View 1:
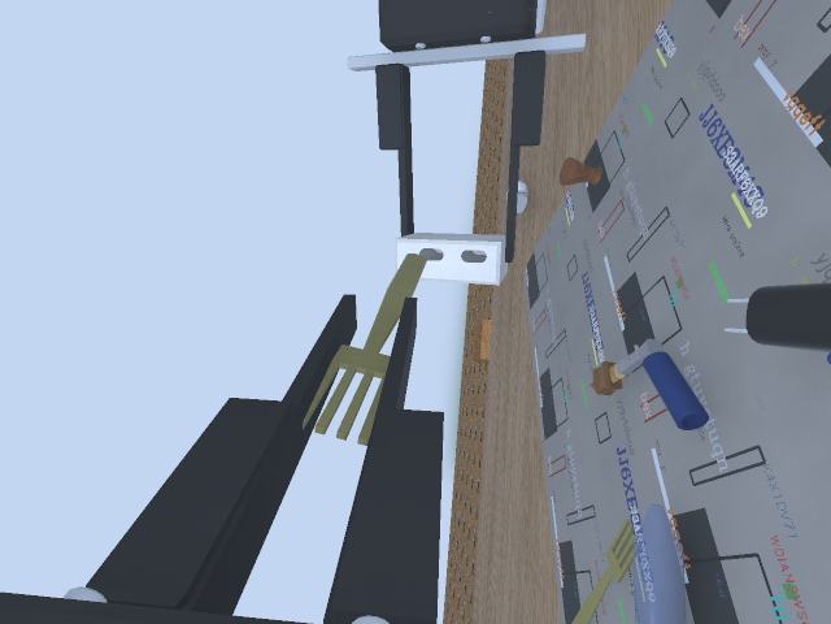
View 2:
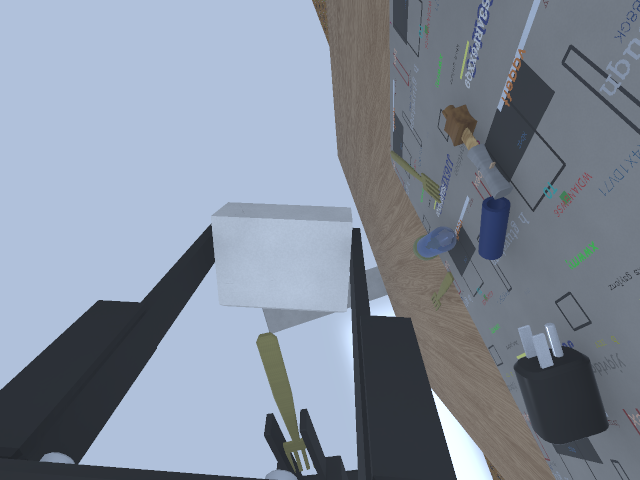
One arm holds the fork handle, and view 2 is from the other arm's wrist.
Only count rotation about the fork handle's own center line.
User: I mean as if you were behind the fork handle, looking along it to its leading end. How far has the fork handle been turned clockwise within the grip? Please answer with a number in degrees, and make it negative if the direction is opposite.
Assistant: 10
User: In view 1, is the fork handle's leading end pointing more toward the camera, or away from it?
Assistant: away
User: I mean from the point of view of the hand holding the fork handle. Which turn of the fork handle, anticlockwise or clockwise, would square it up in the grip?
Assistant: anticlockwise
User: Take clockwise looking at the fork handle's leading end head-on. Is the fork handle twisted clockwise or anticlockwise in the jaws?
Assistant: anticlockwise
